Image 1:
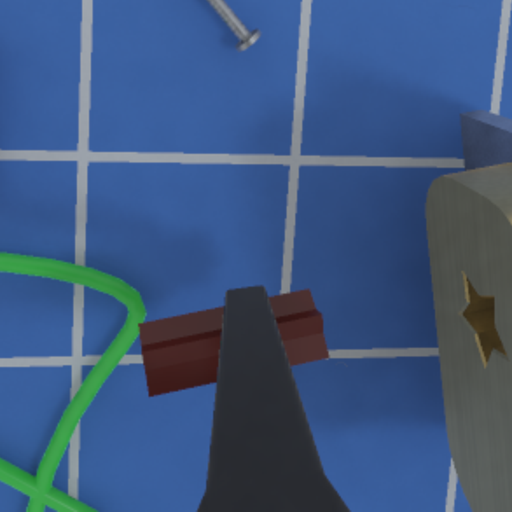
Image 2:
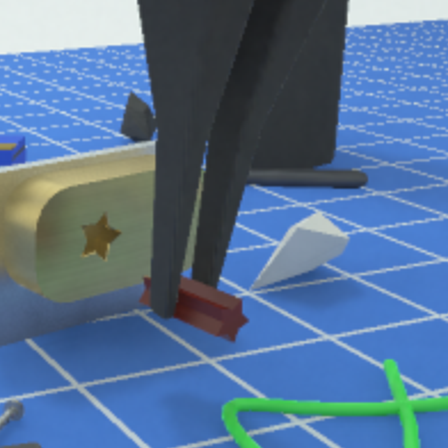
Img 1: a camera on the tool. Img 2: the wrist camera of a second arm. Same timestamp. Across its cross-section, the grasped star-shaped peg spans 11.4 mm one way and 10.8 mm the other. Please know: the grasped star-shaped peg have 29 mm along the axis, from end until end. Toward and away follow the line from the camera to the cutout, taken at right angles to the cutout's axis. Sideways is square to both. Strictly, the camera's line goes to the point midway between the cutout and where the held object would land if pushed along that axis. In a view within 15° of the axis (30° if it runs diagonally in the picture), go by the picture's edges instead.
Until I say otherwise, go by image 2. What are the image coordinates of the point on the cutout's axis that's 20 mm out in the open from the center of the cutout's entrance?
[146, 255]
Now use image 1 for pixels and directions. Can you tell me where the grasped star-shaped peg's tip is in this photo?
[317, 325]
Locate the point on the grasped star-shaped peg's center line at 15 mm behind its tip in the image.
[228, 344]
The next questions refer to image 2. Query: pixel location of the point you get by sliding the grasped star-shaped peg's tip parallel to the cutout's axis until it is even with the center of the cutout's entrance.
[97, 265]
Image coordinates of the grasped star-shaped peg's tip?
[154, 288]
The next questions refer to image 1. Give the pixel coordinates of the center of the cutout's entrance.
[480, 321]
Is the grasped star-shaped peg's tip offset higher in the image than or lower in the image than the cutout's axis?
Higher
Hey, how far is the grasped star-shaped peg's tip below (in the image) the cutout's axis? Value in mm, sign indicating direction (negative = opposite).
-4.7
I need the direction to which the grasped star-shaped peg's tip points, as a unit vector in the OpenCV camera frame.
[0.98, -0.17, 0.12]
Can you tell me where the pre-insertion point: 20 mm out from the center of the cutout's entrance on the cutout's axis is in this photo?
[359, 348]
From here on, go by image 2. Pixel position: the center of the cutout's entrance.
[99, 237]
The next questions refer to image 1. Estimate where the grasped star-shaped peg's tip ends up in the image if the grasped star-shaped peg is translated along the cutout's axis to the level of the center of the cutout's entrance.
[455, 295]
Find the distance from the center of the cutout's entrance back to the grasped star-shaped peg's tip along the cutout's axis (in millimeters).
24.1
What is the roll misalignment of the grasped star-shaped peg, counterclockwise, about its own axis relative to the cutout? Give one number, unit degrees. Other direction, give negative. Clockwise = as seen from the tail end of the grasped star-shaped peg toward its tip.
-10
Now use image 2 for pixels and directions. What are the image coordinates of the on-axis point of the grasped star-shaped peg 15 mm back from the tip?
[193, 305]
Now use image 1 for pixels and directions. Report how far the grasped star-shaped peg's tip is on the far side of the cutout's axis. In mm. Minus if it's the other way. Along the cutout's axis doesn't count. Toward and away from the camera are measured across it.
6.6
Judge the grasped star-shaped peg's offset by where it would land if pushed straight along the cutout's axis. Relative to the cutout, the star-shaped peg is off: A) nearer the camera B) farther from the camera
B
